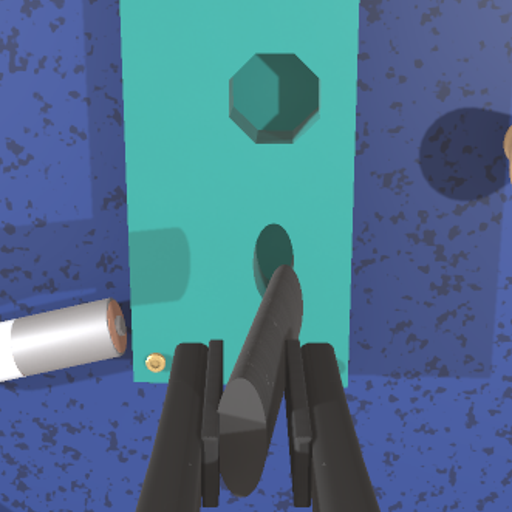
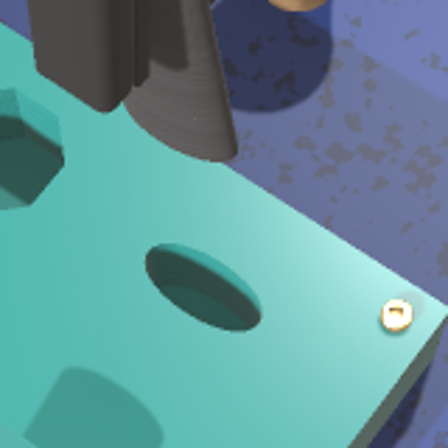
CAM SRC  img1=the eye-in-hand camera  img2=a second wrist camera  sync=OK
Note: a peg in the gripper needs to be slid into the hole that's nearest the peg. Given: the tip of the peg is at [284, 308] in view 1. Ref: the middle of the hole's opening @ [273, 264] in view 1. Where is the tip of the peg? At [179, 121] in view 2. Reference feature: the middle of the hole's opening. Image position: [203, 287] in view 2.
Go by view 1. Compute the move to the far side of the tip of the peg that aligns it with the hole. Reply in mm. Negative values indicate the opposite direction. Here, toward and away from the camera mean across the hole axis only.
5.2
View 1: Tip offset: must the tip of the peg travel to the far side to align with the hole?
yes
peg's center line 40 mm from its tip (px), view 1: [248, 416]
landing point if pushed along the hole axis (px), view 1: [285, 243]
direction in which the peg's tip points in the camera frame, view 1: [0.17, -0.19, 0.97]
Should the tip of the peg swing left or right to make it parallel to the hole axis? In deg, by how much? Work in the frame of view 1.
left, 7°
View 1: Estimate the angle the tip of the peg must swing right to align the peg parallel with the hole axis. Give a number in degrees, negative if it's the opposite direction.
-7
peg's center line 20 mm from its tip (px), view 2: [154, 32]
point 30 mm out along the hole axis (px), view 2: [200, 180]
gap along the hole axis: 35.0 mm
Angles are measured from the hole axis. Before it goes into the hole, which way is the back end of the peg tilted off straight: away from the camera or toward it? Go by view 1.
The back end is tilted 3° toward the camera.
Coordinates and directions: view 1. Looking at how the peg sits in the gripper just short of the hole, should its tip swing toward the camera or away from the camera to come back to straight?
Its tip should swing 3° toward the camera.
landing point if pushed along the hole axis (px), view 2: [185, 254]
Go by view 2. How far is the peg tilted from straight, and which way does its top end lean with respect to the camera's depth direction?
4 degrees, top end toward the camera
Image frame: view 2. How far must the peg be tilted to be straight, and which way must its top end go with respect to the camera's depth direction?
4 degrees, top end away from the camera
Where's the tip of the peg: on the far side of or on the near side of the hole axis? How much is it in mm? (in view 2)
far side, 5.3 mm
